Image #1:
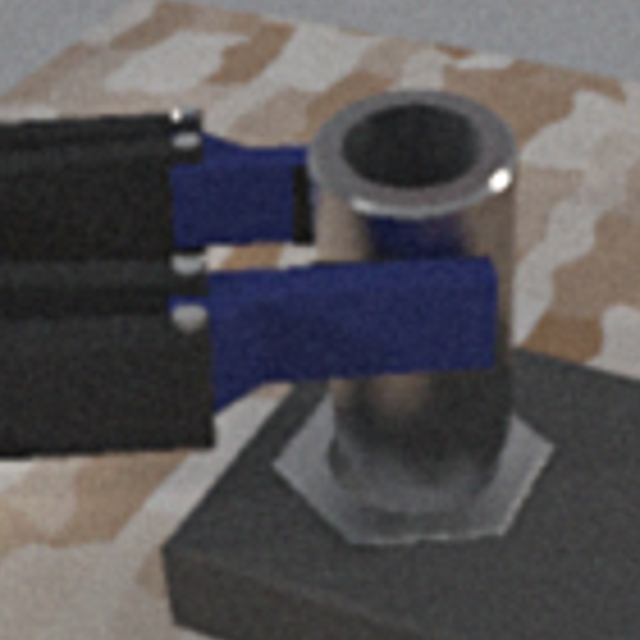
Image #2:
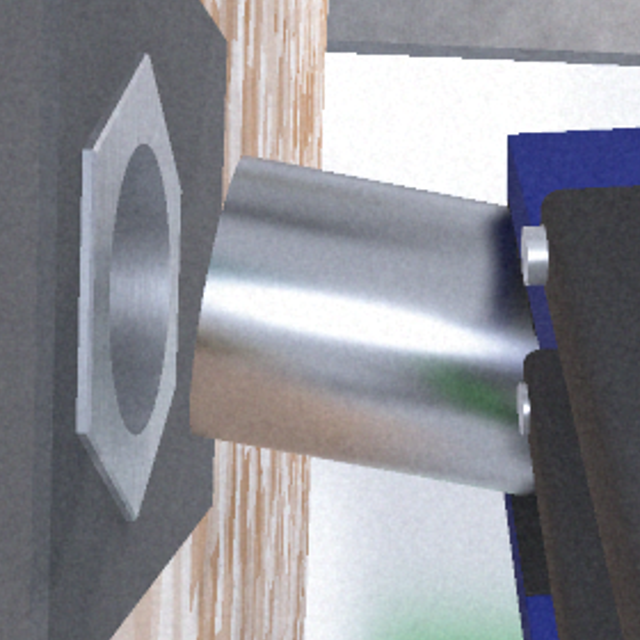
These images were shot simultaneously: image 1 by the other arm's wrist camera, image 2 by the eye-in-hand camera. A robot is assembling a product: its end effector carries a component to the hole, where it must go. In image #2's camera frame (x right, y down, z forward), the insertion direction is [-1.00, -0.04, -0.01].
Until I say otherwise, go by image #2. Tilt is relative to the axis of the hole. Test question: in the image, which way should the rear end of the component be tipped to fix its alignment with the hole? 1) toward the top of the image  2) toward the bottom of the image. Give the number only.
1

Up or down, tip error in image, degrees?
Up 8°

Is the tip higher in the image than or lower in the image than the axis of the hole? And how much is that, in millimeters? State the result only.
lower, 0.2 mm

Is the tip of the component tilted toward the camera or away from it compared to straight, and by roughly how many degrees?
Toward the camera, 2°

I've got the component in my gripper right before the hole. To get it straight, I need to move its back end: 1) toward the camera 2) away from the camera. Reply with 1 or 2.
1

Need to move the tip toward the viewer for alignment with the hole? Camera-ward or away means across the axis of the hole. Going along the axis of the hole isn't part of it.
yes

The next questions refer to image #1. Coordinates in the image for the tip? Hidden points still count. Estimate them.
(423, 422)

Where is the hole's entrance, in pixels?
(414, 454)

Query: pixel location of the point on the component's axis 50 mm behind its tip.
(415, 225)

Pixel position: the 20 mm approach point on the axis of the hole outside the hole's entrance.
(414, 374)

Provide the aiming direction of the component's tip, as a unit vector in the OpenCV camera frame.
[-0.01, 0.66, 0.75]

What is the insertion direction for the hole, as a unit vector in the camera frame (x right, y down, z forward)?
[-0.04, 0.76, 0.65]

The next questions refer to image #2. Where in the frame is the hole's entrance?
(143, 290)

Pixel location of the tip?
(221, 295)

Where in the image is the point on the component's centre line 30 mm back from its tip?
(462, 341)

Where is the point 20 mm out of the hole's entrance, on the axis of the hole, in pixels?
(309, 297)

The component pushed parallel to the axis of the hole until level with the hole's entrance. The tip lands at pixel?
(146, 292)

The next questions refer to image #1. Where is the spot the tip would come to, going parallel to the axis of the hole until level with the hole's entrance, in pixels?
(422, 457)
